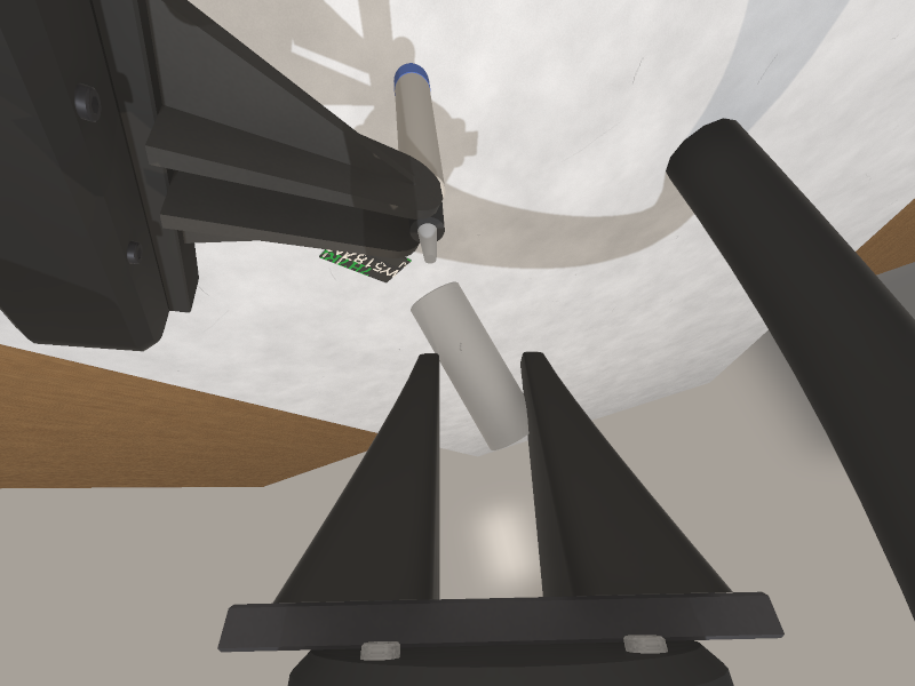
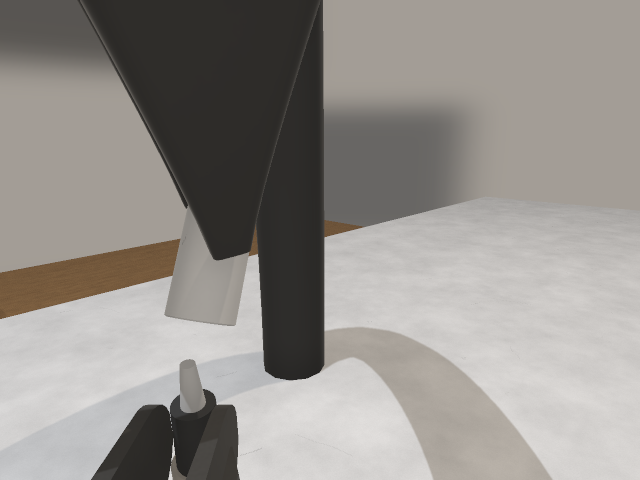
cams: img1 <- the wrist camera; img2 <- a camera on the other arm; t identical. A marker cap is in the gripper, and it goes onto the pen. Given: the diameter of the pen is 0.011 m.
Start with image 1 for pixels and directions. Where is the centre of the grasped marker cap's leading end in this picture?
(434, 296)
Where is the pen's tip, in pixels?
(430, 259)
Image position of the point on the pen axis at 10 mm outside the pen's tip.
(433, 288)
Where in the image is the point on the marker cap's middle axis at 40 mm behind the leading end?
(510, 428)
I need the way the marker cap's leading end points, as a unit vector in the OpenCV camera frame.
[-0.50, -0.86, 0.06]
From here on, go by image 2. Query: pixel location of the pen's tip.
(187, 364)
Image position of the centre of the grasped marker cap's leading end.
(200, 320)
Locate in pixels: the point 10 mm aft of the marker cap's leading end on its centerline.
(209, 273)
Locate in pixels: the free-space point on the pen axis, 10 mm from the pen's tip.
(181, 323)
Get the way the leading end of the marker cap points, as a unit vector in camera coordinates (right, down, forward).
[-0.15, 0.97, -0.18]
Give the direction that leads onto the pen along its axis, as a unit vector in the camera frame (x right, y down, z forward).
[0.00, 0.93, 0.37]
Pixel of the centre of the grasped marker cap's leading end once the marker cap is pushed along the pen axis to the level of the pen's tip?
(205, 359)
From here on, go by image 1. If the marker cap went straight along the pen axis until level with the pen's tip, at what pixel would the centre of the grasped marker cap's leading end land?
(431, 268)
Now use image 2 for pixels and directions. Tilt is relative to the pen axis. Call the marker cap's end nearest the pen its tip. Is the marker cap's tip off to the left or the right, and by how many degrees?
The left, 19°
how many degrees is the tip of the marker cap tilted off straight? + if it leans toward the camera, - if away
+29°
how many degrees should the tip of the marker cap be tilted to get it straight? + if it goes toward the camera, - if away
-29°
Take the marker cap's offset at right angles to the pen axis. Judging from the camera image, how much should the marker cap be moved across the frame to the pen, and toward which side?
4 mm toward the left
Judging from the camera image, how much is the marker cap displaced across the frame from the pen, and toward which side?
4 mm toward the right
